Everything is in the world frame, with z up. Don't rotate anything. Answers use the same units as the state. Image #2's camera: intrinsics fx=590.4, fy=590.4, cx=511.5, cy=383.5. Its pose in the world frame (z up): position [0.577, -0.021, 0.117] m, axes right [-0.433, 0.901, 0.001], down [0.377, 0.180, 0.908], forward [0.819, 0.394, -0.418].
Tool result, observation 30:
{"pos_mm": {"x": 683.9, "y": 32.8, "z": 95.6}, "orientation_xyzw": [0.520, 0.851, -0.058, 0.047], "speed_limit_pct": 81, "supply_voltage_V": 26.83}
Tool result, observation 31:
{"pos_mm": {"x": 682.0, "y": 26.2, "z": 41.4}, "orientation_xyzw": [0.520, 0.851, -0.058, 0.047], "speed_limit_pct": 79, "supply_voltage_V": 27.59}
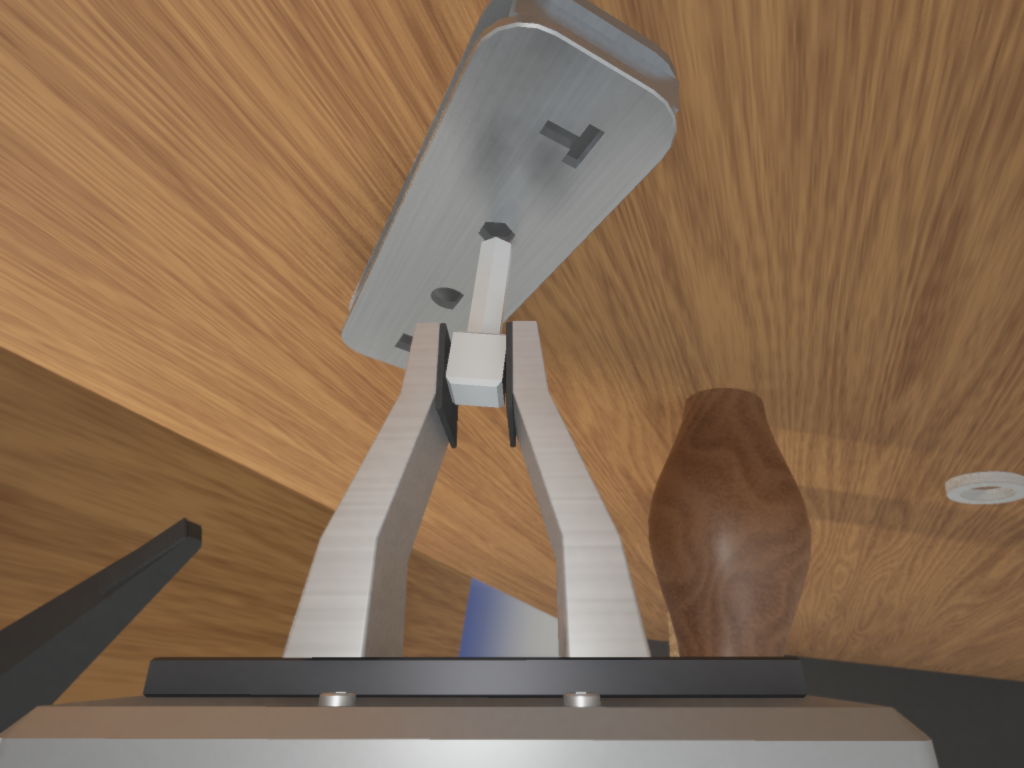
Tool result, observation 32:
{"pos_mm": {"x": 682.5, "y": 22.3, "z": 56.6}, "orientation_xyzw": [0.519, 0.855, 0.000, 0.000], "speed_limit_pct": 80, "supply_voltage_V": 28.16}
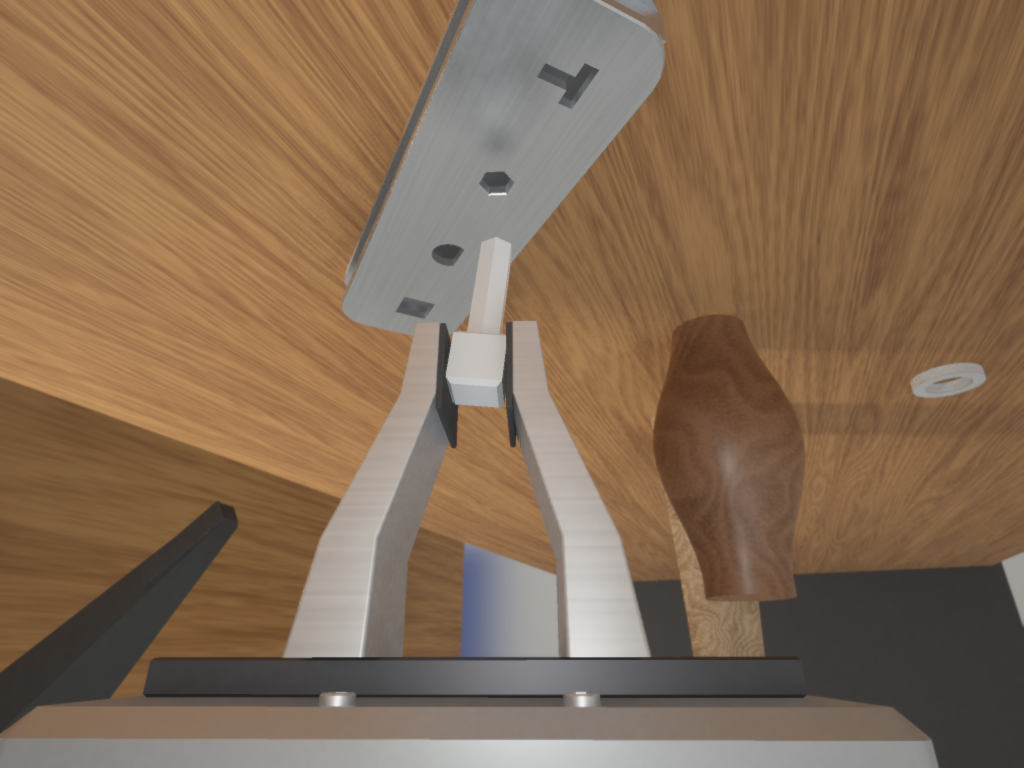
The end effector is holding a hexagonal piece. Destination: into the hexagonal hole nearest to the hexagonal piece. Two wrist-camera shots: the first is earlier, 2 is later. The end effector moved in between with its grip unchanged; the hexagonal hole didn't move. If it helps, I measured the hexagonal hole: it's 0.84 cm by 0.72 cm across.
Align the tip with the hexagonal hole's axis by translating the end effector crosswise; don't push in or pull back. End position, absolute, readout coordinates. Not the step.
{"x": 680.0, "y": 20.8, "z": 56.6}
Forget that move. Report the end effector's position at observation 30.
{"x": 683.9, "y": 32.8, "z": 95.6}
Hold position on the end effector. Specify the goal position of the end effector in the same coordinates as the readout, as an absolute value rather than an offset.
{"x": 682.5, "y": 22.3, "z": 56.6}
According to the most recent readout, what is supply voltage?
28.16 V
